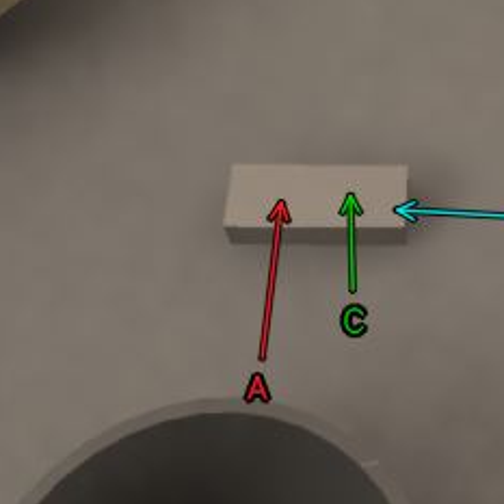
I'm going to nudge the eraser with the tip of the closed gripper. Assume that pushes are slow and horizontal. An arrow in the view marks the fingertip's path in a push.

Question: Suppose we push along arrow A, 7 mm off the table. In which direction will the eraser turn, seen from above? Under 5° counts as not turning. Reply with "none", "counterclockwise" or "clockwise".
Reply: clockwise

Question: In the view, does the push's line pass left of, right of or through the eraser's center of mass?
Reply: Left of it

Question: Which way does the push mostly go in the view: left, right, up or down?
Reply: up

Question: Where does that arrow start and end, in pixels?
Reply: From (262, 358) to (281, 202)
